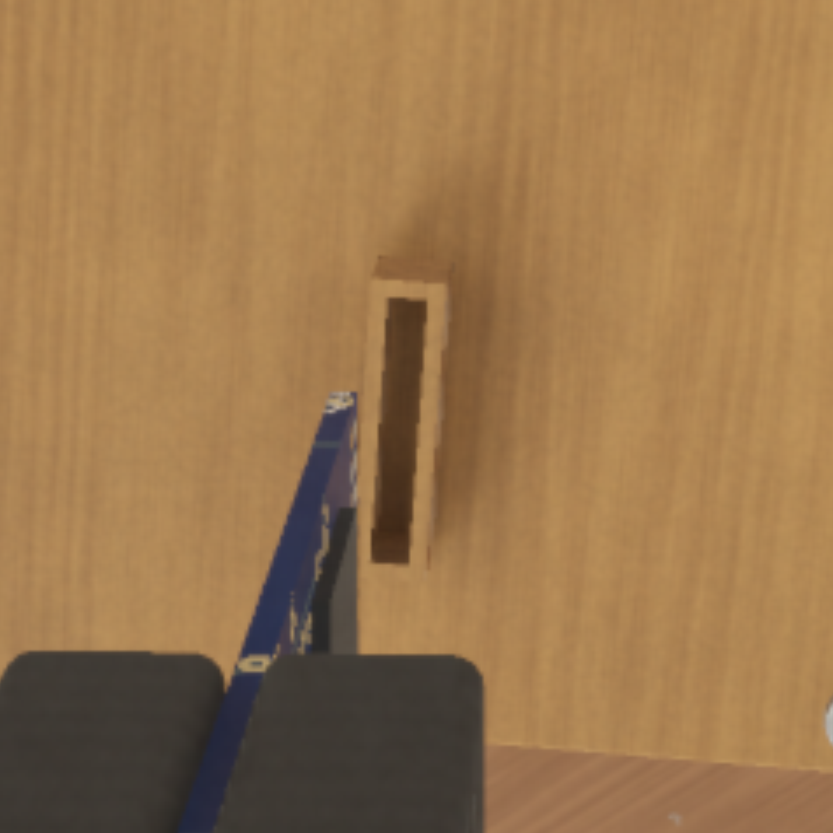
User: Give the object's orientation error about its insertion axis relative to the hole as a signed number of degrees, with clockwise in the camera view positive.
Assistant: -4°

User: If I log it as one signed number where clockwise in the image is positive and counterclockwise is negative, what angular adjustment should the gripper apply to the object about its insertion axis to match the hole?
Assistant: 4°

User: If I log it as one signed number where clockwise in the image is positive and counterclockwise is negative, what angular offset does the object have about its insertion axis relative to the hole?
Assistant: -4°

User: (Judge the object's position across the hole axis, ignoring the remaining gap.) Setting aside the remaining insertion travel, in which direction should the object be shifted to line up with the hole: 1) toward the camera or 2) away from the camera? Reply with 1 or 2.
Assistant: 2
